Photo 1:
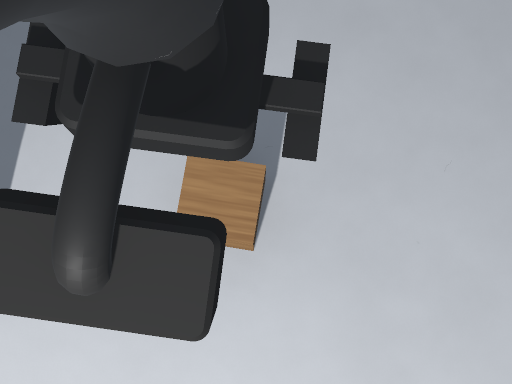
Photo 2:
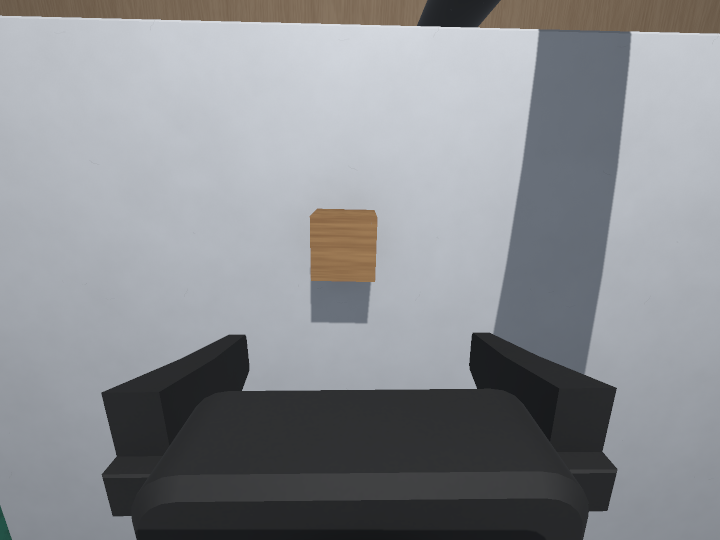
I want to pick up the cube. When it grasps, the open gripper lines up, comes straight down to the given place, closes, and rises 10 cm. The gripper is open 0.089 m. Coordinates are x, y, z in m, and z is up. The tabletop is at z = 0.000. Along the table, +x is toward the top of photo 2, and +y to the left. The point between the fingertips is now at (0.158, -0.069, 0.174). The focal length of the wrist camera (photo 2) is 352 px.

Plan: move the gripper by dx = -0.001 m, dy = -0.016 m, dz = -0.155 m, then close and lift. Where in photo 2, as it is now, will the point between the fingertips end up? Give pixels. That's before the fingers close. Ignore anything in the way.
(378, 258)

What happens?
A finger hits the cube on the way in.

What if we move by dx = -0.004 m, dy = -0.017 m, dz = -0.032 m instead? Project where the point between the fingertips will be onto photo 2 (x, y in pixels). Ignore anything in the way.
(392, 325)

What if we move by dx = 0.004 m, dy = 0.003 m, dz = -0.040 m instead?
(354, 304)

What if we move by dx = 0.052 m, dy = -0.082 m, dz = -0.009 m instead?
(573, 217)

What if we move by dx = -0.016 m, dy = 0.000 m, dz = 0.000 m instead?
(359, 385)

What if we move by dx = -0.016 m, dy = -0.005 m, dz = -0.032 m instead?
(370, 347)

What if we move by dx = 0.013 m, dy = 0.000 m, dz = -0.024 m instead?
(359, 299)

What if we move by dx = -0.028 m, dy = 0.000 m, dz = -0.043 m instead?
(359, 357)

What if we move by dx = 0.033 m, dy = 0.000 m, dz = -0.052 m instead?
(358, 242)
